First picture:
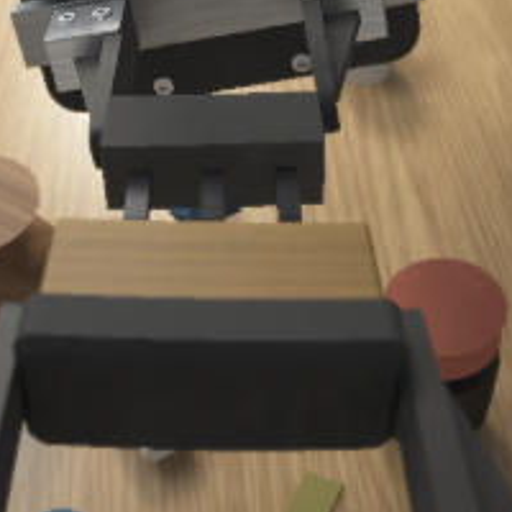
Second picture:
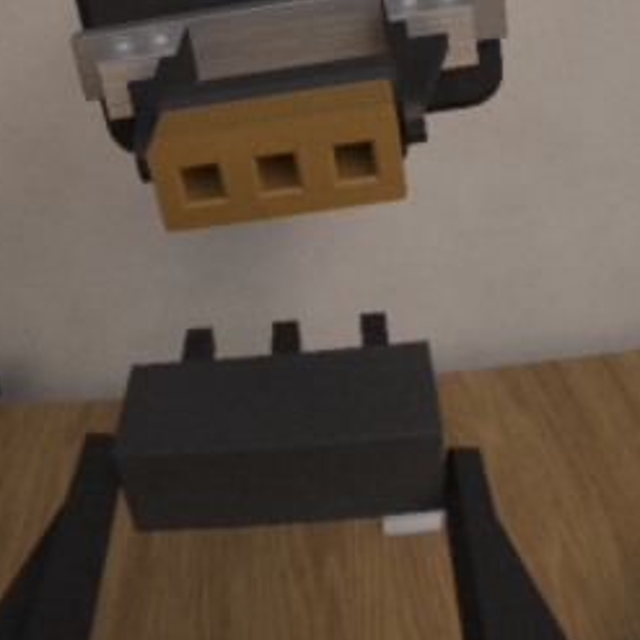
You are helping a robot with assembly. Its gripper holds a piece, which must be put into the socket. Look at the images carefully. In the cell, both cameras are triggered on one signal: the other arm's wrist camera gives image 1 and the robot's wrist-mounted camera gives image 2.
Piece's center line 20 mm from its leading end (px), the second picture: x=283, y=426
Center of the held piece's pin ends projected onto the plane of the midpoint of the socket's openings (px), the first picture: x=211, y=336
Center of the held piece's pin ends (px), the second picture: x=286, y=331
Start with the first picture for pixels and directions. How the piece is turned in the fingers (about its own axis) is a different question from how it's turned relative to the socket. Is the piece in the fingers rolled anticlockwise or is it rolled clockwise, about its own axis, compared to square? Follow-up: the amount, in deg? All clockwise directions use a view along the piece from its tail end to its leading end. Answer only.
8.9° anticlockwise
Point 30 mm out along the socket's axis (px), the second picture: x=269, y=279
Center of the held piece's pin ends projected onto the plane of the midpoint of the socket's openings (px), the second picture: x=290, y=241
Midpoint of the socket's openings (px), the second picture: x=277, y=174
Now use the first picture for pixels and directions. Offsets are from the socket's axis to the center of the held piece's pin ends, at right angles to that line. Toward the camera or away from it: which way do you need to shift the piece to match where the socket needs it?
Toward
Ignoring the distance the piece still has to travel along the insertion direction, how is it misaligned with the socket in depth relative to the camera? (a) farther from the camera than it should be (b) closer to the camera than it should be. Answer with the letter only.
a
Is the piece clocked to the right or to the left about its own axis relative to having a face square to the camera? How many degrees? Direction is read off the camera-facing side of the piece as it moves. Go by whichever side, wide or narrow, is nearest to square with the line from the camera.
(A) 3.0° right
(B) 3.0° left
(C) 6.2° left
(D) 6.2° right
B
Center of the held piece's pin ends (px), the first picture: x=212, y=226
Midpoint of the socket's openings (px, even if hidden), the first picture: x=212, y=268
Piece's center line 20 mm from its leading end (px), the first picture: x=213, y=156
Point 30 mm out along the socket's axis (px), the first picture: x=213, y=143
